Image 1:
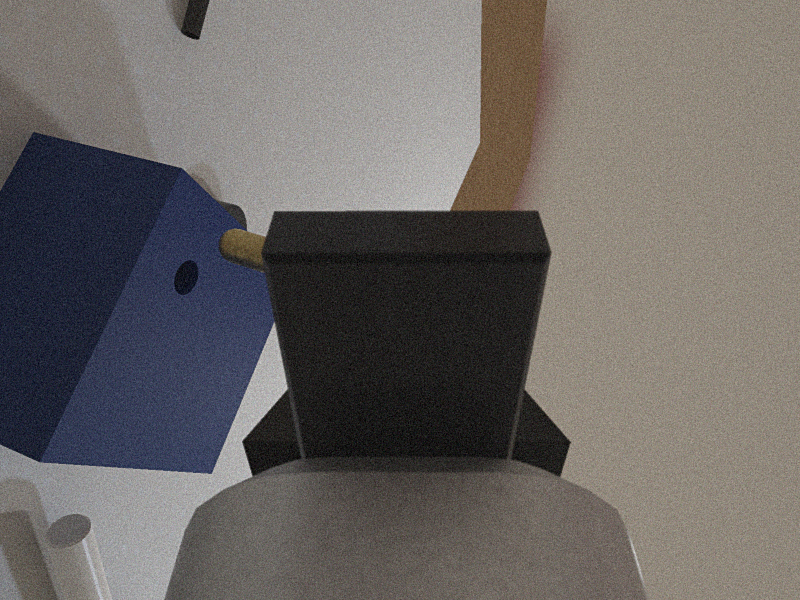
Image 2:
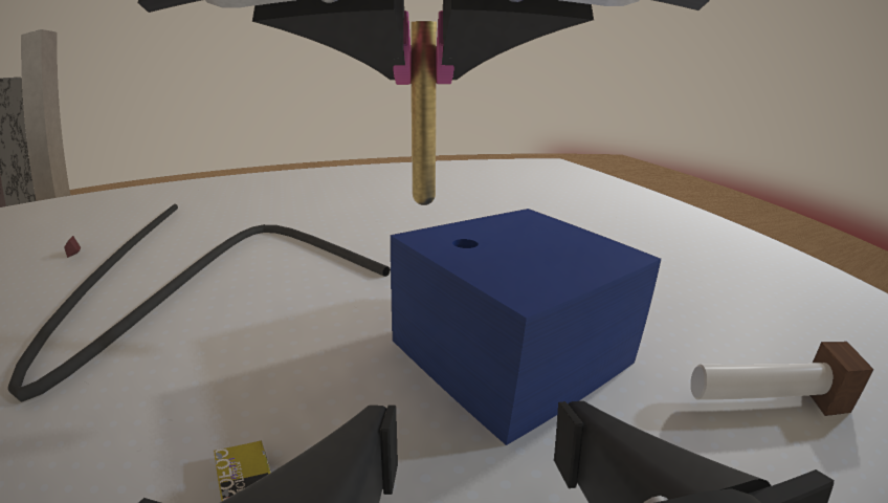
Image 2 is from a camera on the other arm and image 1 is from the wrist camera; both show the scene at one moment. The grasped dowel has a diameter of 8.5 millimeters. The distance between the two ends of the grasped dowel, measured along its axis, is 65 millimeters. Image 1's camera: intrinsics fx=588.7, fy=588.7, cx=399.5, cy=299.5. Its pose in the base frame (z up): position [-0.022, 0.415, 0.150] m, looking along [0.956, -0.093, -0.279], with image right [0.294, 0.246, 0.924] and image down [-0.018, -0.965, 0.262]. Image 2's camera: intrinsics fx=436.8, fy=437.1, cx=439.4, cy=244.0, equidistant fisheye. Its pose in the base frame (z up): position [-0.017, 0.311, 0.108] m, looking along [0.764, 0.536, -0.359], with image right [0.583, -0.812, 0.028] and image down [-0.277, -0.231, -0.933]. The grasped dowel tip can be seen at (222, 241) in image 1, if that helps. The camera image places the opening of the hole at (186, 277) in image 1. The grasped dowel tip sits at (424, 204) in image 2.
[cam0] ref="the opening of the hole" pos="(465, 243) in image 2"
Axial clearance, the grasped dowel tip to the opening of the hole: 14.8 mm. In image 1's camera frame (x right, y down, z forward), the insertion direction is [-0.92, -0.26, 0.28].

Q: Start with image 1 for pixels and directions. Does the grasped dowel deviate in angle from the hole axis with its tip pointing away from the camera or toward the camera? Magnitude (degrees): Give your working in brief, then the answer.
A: If it were straight, the grasped dowel would be seen about 56° from end-on
It's seen about 53° from end-on
Its tail end leans 56 - 53 = 3° toward the camera, so its tip points away from the camera
Answer: 3° away
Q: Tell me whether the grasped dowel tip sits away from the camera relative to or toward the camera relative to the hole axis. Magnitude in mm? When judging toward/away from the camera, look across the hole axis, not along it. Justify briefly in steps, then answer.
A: Image 1: tip at (222, 241), hole at (186, 277)
Image 2: tip at (424, 204), hole at (465, 243)
Let g be the gap along the axis, d the offset away from image 1's camera, and s the offset downward in image 1
s ≈ -11.6 mm
In image 1 it looks 5.4 mm out along the axis: 0.81 g + 0.59 d + 0.02 s = 5.4
In image 2 it looks -15.8 mm across the axis (right is positive): 0.63 d + 0.78 s = -15.8
Solving: g = 14.8 mm, d = -10.7 mm
Answer: 10.7 mm toward
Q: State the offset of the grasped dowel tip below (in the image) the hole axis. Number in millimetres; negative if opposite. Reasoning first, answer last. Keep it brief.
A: Tip at (222, 241), hole at (186, 277)
Gap along the axis ≈ 14.8 mm
Pushed straight in, it lands at (174, 228)
Its miss has a component of 43.8 px up in the image
Scale that way ≈ 3.78 px/mm
Offset = 43.8 / 3.78 = 11.6 mm
Answer: -11.6
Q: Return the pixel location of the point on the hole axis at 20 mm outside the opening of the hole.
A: (249, 296)
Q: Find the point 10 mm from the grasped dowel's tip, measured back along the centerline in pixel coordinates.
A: (255, 251)
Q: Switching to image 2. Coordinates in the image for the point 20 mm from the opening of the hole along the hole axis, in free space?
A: (468, 192)
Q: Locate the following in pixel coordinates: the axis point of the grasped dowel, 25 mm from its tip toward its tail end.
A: (423, 137)
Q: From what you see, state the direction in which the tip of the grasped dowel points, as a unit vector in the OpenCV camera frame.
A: [-0.01, 0.91, 0.41]
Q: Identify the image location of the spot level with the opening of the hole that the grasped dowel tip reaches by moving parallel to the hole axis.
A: (423, 242)
